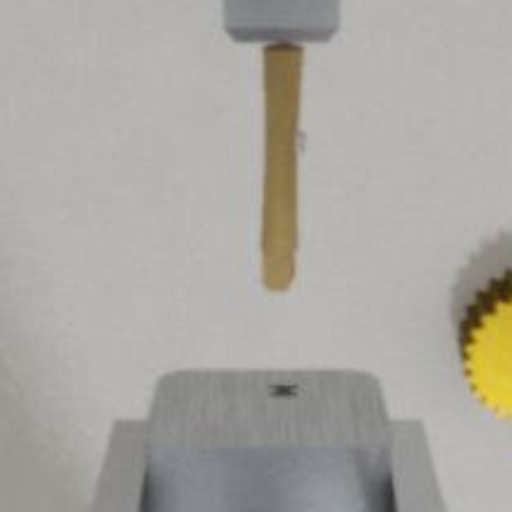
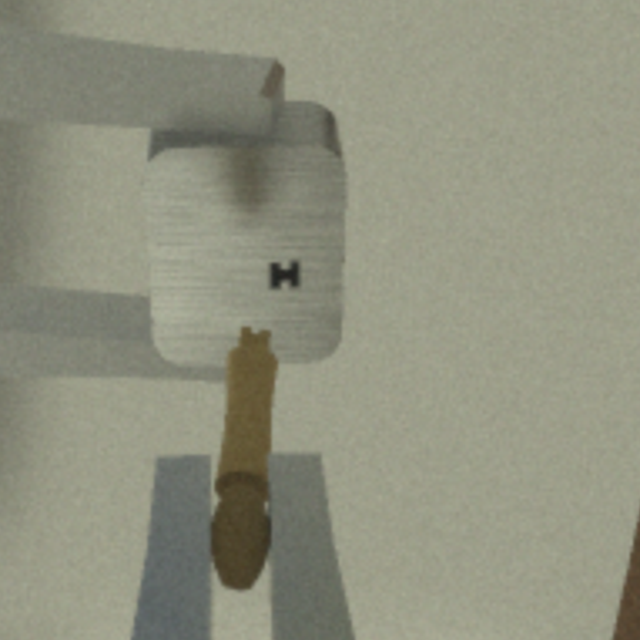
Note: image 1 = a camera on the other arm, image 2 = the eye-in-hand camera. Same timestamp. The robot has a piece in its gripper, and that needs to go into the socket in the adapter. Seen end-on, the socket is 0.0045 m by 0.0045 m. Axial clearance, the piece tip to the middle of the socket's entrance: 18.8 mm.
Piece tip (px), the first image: (278, 288)
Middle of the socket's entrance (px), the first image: (283, 390)
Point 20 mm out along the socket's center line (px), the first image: (284, 270)
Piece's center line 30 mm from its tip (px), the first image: (282, 79)
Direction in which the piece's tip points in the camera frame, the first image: [-0.01, 0.88, 0.47]
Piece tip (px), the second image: (253, 336)
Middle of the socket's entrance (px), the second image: (285, 275)
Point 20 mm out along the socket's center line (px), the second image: (290, 346)
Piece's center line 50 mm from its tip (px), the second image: (237, 579)
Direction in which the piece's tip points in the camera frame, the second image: [0.03, -0.60, 0.80]
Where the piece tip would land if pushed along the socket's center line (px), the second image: (251, 270)
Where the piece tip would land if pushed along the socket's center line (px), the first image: (277, 403)
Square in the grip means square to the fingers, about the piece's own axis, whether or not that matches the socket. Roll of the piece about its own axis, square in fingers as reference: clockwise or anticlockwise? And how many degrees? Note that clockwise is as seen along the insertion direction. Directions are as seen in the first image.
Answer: Unclear from this view: probably between 22° clockwise and 7° anticlockwise. I'd look again from closer, or from another side.
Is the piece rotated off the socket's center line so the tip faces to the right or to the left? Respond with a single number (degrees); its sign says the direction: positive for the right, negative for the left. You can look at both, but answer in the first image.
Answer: -1
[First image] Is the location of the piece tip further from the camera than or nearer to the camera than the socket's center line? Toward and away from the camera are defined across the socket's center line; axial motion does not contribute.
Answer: Nearer
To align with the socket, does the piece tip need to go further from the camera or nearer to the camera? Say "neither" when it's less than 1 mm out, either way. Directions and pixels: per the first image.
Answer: Further
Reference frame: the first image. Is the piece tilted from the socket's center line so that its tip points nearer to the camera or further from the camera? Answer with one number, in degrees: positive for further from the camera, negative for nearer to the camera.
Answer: +3
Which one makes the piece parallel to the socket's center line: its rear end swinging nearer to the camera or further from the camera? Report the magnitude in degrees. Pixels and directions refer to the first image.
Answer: Further, 3°
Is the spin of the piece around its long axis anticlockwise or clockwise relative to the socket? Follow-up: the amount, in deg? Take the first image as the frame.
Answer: Unclear from this view: somewhere between 15° clockwise and 14° anticlockwise. I'd look again from closer, or from another side.
